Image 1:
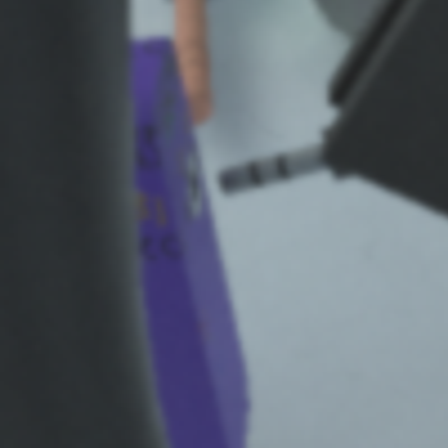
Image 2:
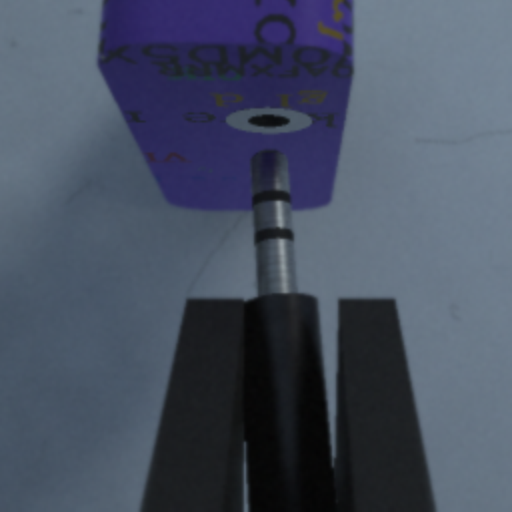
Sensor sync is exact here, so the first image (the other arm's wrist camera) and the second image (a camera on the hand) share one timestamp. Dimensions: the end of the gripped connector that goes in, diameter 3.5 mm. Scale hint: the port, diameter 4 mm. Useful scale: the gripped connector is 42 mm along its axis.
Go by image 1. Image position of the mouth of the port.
[193, 185]
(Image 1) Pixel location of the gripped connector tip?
[220, 183]
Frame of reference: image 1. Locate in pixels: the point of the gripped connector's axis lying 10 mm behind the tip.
[298, 163]
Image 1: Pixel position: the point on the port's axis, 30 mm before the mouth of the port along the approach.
[435, 166]
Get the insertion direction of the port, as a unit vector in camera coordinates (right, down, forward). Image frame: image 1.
[-1.00, 0.08, 0.01]
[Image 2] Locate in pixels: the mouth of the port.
[269, 120]
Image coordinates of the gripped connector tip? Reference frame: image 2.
[268, 154]
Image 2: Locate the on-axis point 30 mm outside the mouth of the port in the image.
[261, 468]
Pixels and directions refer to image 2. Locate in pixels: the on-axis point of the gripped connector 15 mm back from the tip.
[279, 316]
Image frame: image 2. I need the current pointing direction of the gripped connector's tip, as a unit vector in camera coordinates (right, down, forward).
[-0.10, -0.86, 0.51]
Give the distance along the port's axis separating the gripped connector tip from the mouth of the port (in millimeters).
3.3
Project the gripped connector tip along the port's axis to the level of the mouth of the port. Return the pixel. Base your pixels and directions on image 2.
[268, 120]
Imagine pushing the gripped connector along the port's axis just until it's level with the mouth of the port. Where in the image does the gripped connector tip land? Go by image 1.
[193, 185]
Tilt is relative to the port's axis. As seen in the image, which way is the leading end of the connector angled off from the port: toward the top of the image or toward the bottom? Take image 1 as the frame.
bottom
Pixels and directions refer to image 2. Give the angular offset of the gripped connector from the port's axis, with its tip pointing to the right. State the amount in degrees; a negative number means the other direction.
-5
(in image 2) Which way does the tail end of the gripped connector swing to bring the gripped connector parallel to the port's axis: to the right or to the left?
Left
